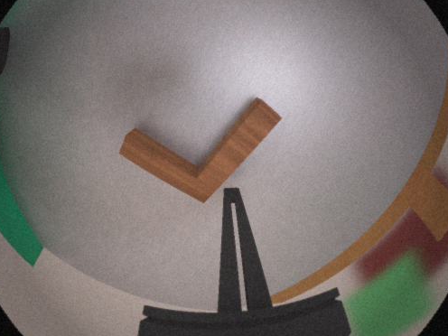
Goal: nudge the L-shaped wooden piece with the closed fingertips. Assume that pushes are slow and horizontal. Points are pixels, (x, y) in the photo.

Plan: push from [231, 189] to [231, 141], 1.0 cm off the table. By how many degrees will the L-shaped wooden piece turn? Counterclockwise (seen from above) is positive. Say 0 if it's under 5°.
20
